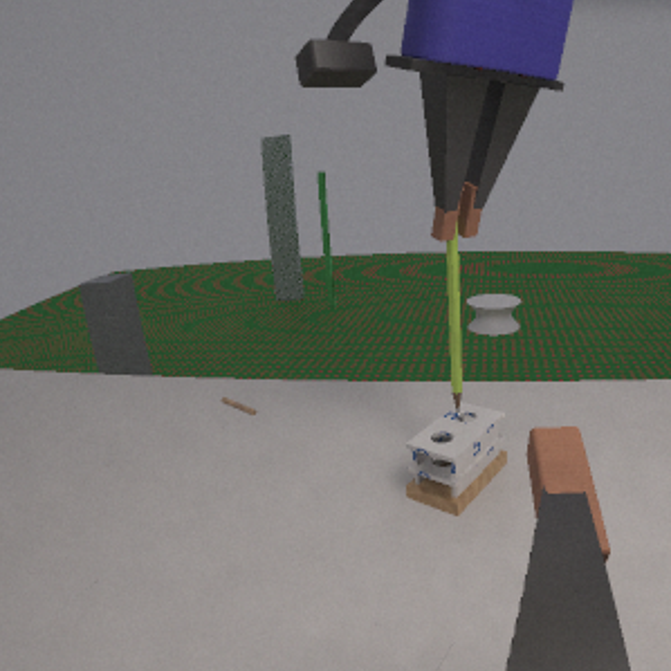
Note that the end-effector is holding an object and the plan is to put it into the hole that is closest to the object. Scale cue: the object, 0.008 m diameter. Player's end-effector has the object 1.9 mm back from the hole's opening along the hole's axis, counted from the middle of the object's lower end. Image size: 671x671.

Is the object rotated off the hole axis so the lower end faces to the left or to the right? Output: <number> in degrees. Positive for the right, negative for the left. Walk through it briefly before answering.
Lower end at [457, 413]
50 mm back along its center line: [455, 344]
If it were straight, that would be at [455, 344]
The difference has a component of 0.0 px to the left
At about 1.55 px/mm, that's 0.0 / 1.55 = 0.0 mm
Its back end leans asin(0.0 / 50) = 0° that way
Answer: 0
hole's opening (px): [466, 416]
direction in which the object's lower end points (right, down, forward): [0.03, 0.94, 0.34]
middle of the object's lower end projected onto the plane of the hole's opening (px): [457, 415]
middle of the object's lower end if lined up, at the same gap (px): [466, 414]
